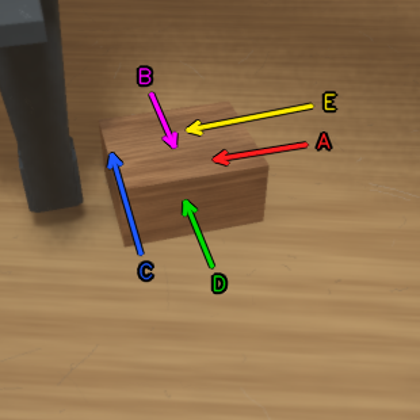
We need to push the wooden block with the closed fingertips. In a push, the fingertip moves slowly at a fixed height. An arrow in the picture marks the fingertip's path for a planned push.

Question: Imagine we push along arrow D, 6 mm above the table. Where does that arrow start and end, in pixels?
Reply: From (212, 266) to (185, 202)

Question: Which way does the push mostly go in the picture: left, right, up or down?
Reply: up

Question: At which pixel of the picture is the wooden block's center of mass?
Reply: (179, 169)

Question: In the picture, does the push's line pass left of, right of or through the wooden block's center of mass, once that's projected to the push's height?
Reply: Through it

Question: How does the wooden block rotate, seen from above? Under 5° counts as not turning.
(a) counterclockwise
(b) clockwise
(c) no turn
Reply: c
